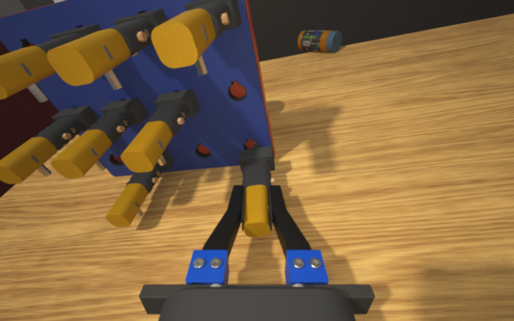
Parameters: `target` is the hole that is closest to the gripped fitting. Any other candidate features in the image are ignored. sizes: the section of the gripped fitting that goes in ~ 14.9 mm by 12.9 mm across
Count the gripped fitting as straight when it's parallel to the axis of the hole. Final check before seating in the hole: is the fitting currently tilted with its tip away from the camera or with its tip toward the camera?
It is tilted with its tip 3° away from the camera.
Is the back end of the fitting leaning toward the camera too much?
Yes
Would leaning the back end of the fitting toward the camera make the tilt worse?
Yes
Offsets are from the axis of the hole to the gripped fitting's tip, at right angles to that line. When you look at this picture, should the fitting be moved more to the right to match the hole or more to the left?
left
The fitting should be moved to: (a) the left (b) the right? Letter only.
a
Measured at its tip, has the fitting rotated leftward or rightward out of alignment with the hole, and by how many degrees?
Leftward, 4°
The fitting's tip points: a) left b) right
a
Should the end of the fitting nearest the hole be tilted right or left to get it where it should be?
right
